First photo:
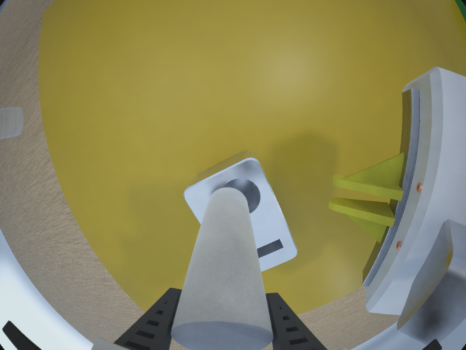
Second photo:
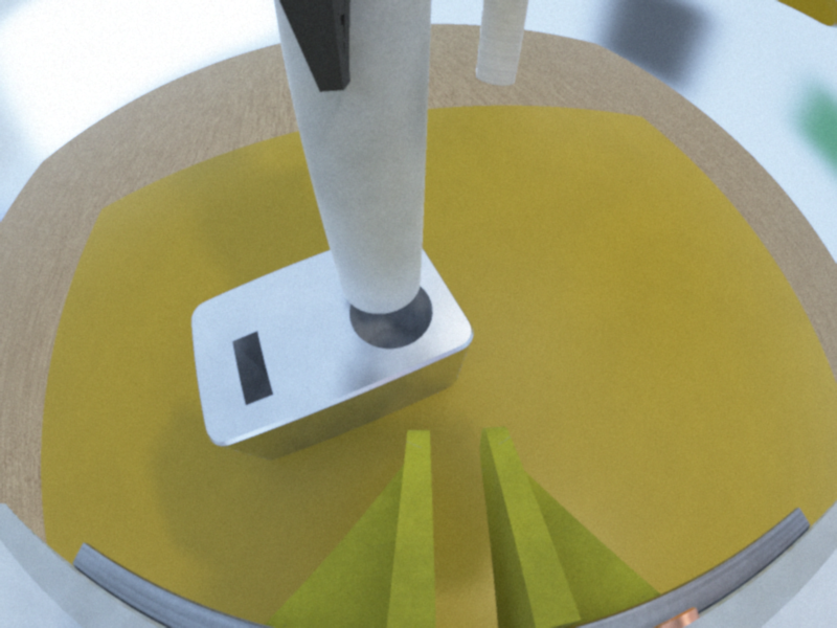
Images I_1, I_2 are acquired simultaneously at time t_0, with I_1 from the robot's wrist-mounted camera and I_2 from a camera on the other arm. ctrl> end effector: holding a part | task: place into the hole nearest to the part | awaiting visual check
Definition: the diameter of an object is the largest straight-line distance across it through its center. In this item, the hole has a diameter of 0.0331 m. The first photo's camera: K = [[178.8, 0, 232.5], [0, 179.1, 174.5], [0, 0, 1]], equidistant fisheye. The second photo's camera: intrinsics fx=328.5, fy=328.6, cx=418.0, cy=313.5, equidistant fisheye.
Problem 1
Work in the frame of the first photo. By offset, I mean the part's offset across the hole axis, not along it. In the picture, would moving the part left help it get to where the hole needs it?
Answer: No
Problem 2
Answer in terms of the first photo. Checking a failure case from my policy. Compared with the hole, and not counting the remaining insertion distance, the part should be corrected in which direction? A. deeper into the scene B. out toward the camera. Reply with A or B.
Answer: B
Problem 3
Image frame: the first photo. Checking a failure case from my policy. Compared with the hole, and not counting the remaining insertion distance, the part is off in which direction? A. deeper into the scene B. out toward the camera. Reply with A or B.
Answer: A
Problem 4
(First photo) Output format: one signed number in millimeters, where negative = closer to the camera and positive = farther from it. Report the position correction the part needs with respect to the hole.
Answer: -3.9
